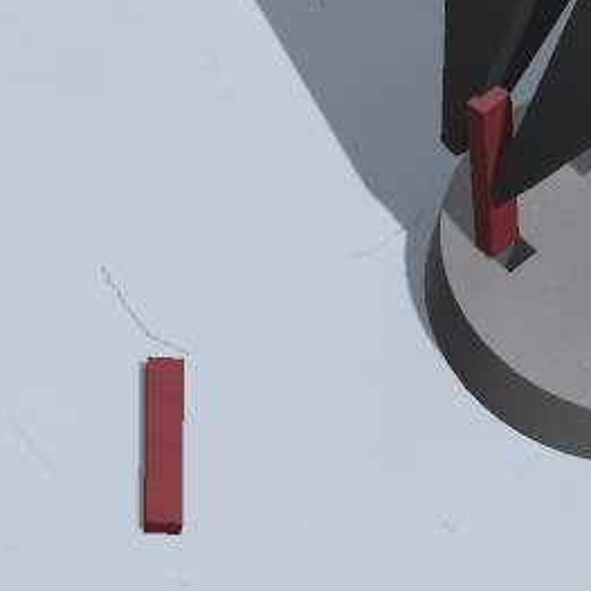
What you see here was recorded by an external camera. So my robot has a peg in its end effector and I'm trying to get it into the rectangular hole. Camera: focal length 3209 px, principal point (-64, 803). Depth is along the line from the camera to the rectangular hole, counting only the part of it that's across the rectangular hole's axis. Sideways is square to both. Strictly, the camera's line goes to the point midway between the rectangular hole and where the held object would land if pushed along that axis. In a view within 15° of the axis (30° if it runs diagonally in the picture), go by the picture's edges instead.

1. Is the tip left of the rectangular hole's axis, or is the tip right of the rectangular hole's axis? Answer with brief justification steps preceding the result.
Tip at (497, 242), rectangular hole at (513, 253)
Gap along the axis ≈ 0.9 mm
Pushed straight in, it lands at (496, 245)
Its miss has a component of 19.0 px left
Scale that way ≈ 5.23 px/mm
Offset = 19.0 / 5.23 = 3.6 mm
Final answer: left

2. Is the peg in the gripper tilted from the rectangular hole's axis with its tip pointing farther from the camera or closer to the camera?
closer

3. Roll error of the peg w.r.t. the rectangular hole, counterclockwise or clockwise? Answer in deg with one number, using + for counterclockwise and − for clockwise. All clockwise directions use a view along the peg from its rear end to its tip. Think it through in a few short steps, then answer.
Across its tip, its midline runs from (484, 252) to (510, 233)
Matched to the rectangular hole, that would run from (484, 252) to (510, 232)
So it's rolled about 1° clockwise
Final answer: -1

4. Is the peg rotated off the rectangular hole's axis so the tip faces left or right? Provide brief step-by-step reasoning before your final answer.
Tip at (497, 242)
30 mm back along its center line: (490, 123)
If it were straight, that would be at (530, 152)
The difference has a component of 47.7 px left
At about 5.46 px/mm, that's 47.7 / 5.46 = 8.7 mm
Its rear end leans asin(8.7 / 30) = 17° that way, so its tip points right
Final answer: right
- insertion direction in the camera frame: [-0.04, 0.39, 0.92]
